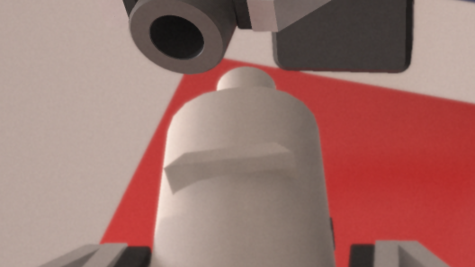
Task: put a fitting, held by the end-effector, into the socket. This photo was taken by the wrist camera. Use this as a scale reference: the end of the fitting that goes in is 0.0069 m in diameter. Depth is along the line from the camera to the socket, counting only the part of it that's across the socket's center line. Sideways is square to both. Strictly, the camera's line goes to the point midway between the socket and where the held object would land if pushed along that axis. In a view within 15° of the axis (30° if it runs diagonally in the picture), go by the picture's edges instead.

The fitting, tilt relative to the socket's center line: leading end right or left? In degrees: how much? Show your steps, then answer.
Leading end at [246, 88]
20 mm back along its center line: [247, 217]
If it were straight, that would be at [200, 219]
The difference has a component of 41.2 px right
At about 10.36 px/mm, that's 41.2 / 10.36 = 4.0 mm
Its tail end leans asin(4.0 / 20) = 12° that way, so its leading end points left
=> left, 12°
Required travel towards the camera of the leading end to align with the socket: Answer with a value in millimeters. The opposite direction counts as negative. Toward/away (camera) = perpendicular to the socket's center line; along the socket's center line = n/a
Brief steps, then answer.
Leading end at [246, 88], socket at [176, 38]
Gap along the axis ≈ 10.2 mm
Pushed straight in, it lands at [264, 39]
Its miss has a component of 34.4 px towards the camera
Scale that way ≈ 5.79 px/mm
Offset = 34.4 / 5.79 = 5.9 mm
=> -5.9
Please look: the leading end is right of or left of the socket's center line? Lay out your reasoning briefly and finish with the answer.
Leading end at [246, 88], socket at [176, 38]
Gap along the axis ≈ 10.2 mm
Pushed straight in, it lands at [264, 39]
Its miss has a component of 80.1 px right
Scale that way ≈ 7.83 px/mm
Offset = 80.1 / 7.83 = 10.2 mm
=> right
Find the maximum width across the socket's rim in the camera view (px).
57 px
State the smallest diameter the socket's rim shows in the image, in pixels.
40 px
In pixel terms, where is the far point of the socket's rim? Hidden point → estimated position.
[169, 56]
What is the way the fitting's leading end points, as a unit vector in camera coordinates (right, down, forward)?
[-0.17, -0.66, 0.73]
